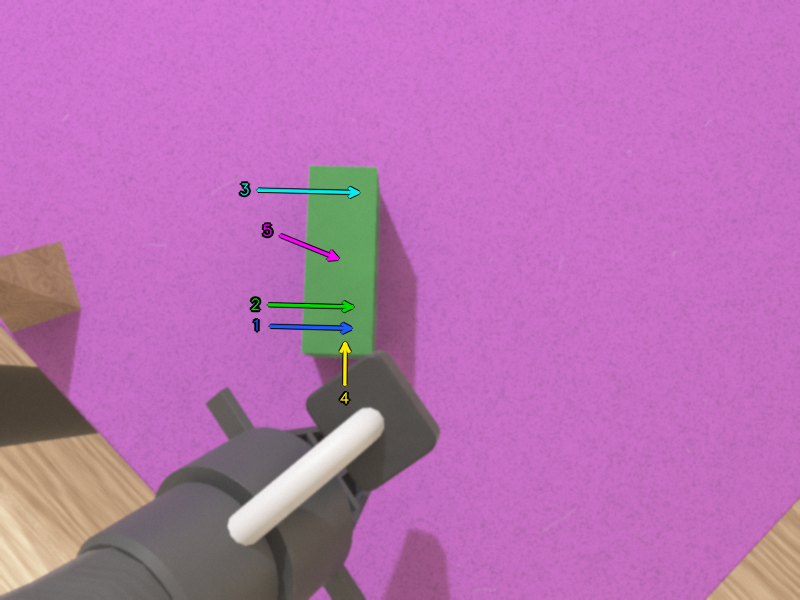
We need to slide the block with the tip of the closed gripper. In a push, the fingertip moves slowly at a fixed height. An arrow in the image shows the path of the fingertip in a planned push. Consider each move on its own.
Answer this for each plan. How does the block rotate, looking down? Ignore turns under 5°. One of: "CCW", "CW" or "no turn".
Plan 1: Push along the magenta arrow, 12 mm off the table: CW
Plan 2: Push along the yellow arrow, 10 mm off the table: no turn
